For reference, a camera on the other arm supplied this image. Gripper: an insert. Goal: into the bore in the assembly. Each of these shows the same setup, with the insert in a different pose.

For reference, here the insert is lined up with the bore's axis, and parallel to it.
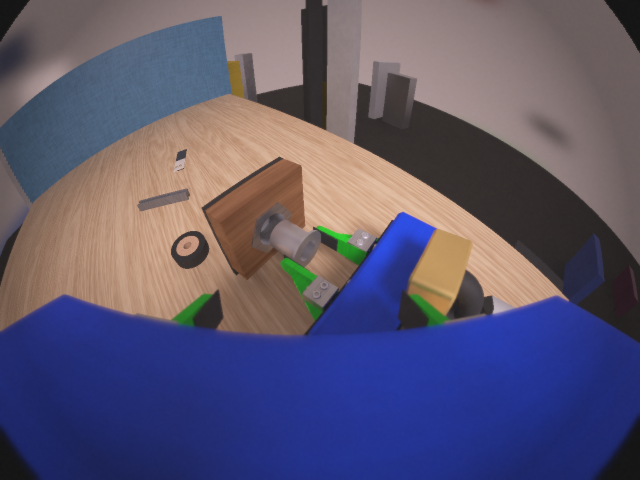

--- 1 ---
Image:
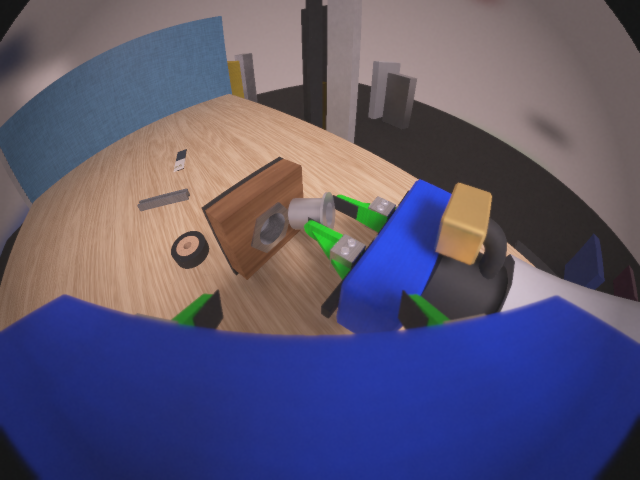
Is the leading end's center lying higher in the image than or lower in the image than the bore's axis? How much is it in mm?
higher, 20.5 mm
